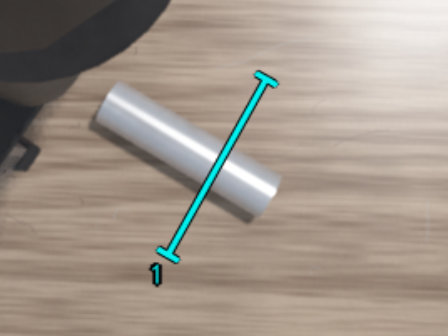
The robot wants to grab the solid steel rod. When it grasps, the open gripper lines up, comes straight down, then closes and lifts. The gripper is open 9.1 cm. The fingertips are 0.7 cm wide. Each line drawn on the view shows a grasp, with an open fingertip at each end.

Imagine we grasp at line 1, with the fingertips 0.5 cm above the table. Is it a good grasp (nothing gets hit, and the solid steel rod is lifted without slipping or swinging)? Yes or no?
Yes
